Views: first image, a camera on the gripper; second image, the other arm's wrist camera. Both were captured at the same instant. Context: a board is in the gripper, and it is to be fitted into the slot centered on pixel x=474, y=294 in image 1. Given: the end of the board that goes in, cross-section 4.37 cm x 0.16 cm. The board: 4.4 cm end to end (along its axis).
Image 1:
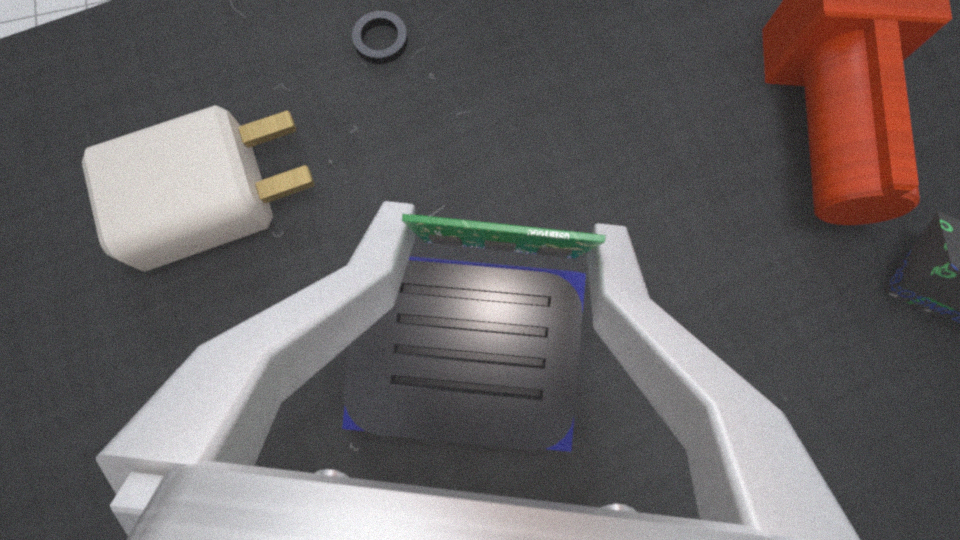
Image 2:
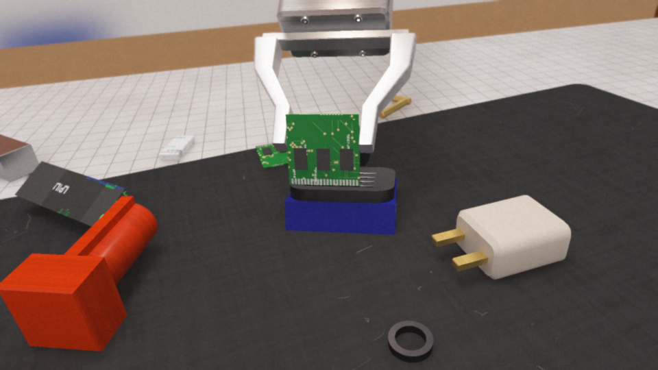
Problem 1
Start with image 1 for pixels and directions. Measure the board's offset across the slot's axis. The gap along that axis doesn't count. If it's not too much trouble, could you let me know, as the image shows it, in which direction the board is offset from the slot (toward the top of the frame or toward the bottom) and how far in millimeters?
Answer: Toward the top of the frame, 13.5 mm
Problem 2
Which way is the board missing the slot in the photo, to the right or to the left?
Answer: It's missing it to the right.
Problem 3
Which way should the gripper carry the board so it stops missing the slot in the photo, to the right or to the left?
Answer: It should carry it to the left.
